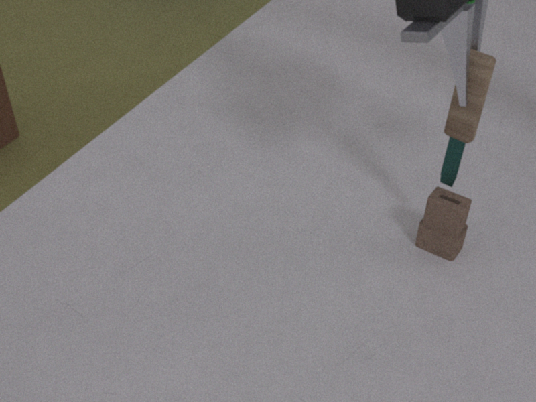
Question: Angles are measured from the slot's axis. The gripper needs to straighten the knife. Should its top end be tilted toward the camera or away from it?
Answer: toward

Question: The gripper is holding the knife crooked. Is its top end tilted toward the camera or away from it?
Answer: away

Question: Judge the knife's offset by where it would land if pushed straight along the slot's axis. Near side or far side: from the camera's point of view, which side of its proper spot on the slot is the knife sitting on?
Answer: Far side

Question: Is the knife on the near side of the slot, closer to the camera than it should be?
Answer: No

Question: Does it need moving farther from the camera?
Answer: No.

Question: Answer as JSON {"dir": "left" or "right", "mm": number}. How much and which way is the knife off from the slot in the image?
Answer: {"dir": "left", "mm": 4.7}
